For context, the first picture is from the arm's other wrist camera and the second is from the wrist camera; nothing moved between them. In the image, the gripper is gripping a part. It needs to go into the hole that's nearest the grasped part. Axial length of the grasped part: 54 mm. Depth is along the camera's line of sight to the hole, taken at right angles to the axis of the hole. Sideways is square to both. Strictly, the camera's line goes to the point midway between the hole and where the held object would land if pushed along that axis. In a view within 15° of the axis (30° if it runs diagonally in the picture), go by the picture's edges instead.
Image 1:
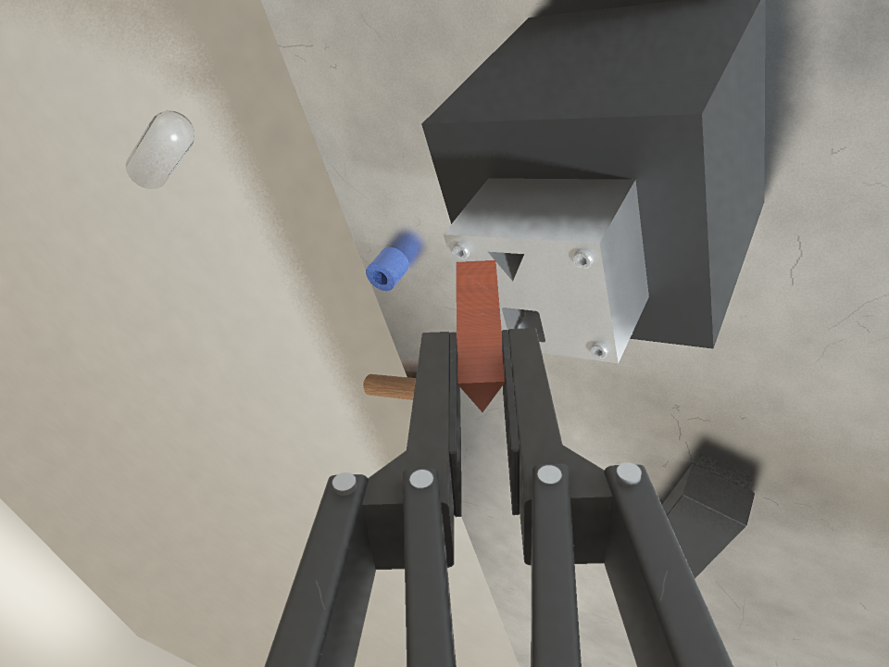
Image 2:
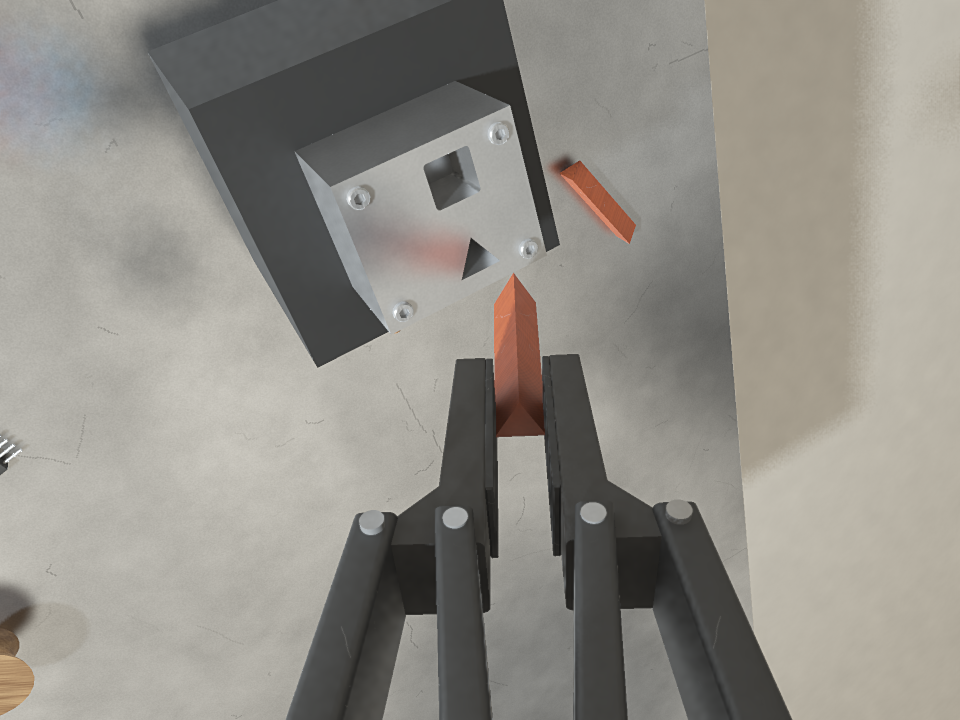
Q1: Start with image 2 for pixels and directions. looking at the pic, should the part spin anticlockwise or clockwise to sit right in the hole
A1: anticlockwise
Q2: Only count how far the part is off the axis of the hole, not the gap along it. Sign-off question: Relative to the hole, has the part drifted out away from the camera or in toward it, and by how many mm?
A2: Out away from the camera, 7.4 mm
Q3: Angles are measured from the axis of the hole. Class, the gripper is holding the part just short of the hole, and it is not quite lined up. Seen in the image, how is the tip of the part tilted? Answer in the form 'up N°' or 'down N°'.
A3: up 24°
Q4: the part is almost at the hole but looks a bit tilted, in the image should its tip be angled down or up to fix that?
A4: its tip should be angled down.
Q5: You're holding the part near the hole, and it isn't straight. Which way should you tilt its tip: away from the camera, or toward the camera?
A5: toward
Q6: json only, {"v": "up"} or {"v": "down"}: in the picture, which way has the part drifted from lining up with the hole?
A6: {"v": "down"}
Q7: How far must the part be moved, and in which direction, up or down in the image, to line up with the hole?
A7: 0.7 mm up
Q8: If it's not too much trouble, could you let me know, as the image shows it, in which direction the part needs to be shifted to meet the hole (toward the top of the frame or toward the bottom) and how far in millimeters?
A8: Toward the top of the frame, 0.7 mm
